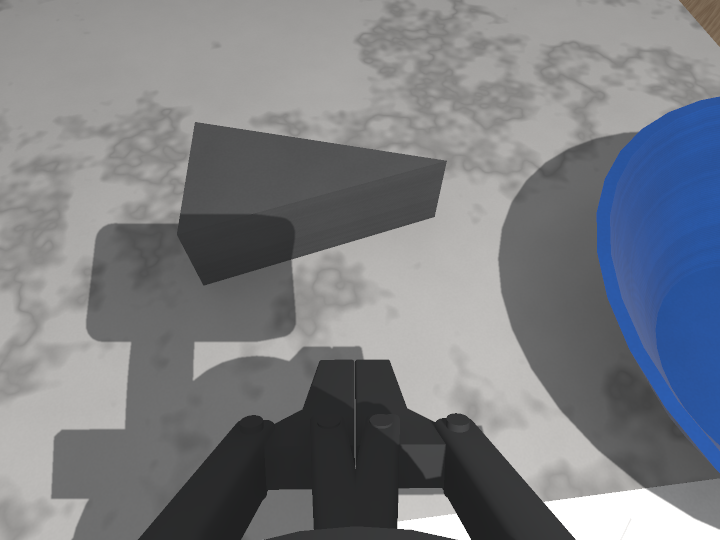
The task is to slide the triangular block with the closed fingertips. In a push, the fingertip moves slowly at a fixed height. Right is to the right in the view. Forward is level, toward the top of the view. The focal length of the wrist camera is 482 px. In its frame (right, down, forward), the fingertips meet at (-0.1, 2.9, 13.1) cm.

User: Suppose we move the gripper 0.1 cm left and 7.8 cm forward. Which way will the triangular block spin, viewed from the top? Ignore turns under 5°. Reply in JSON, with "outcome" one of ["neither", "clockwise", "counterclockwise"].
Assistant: {"outcome": "counterclockwise"}

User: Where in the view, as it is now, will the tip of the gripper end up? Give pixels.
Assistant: (354, 168)

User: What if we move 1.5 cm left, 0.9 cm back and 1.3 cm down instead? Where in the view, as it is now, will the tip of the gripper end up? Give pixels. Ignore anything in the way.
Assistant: (303, 422)

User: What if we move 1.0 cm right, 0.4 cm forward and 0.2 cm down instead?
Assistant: (389, 365)

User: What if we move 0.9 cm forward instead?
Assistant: (354, 343)
